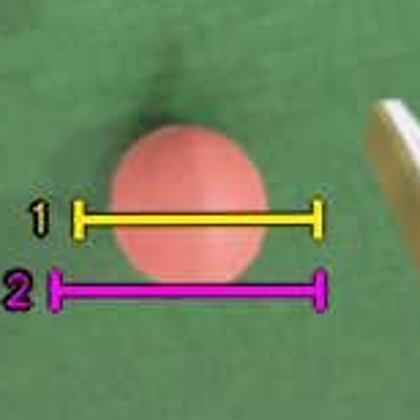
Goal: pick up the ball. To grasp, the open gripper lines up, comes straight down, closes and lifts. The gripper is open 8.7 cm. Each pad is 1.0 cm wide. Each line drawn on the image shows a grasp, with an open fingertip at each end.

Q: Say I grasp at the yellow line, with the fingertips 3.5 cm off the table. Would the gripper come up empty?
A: No.
